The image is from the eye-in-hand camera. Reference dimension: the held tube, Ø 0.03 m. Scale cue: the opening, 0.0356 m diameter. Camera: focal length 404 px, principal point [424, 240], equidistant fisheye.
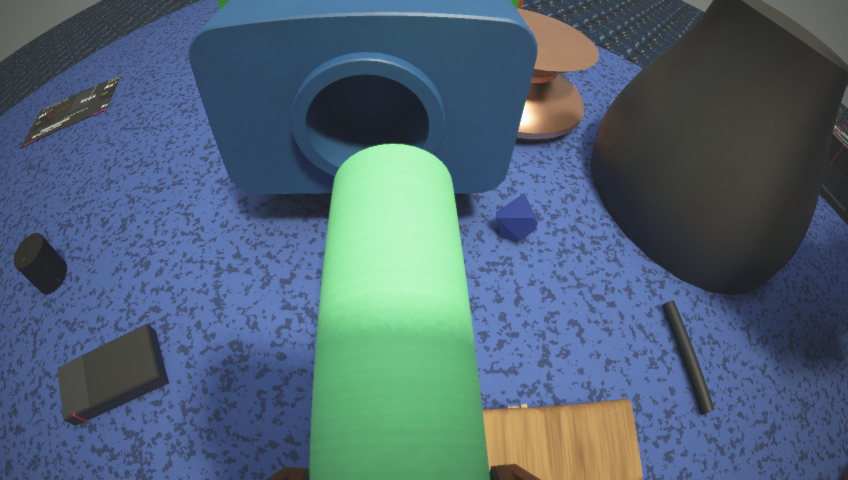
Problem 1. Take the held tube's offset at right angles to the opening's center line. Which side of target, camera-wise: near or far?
Far.

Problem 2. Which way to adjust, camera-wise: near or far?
Near.

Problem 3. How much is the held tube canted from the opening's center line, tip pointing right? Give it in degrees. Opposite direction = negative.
-1

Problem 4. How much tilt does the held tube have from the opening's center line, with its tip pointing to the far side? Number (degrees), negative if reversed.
1

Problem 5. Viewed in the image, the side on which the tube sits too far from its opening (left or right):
Right

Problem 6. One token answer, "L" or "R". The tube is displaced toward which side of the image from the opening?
R

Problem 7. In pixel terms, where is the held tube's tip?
[392, 191]

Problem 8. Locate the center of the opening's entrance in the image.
[366, 128]

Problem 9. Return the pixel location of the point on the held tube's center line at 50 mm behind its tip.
[396, 388]

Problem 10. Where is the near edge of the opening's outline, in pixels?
[369, 74]

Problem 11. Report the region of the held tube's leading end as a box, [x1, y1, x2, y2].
[333, 144, 452, 229]

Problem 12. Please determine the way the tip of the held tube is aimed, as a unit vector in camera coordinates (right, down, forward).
[-0.06, -0.78, 0.62]

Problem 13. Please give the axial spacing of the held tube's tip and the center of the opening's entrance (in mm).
22.4 mm

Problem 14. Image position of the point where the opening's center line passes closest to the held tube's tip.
[361, 183]

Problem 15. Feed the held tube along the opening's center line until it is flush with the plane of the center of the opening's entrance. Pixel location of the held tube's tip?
[393, 136]
